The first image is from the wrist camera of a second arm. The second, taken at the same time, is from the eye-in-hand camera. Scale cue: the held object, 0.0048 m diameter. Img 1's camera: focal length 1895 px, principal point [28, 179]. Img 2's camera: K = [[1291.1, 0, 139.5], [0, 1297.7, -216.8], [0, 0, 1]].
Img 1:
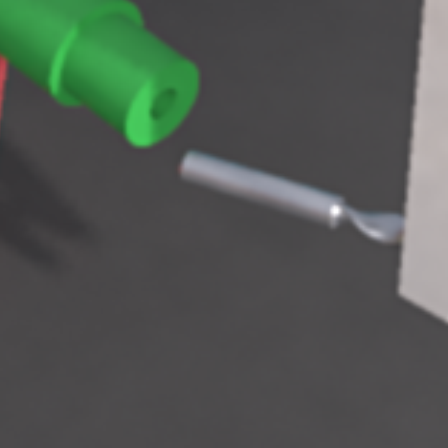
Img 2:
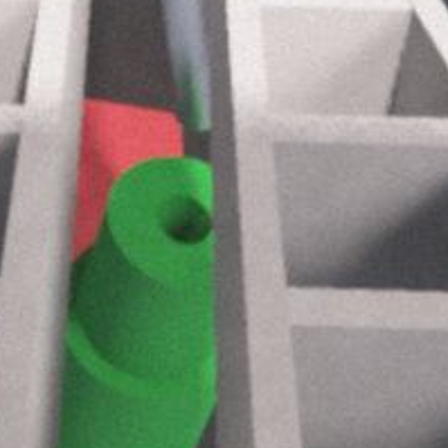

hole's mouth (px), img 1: [162, 103]
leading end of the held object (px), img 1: [185, 164]
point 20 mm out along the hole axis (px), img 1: [256, 174]
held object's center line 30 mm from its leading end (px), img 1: [370, 223]
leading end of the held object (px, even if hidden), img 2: [198, 112]
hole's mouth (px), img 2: [183, 219]
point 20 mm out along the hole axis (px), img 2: [236, 74]
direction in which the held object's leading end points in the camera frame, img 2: [0.11, 0.74, 0.66]
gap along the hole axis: 7 mm
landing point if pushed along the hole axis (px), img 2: [182, 157]
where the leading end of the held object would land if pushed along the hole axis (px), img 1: [155, 141]

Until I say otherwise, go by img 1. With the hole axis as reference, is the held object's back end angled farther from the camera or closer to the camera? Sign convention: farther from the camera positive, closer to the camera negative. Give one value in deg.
8

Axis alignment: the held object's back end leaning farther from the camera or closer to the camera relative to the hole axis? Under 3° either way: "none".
farther

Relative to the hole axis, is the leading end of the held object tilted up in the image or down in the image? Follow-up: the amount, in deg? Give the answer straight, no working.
down, 19°

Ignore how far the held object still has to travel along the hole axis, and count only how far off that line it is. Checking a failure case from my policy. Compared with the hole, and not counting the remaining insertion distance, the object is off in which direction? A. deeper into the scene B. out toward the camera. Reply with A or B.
A

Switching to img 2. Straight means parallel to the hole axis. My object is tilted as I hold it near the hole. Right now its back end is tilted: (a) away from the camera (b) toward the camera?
b
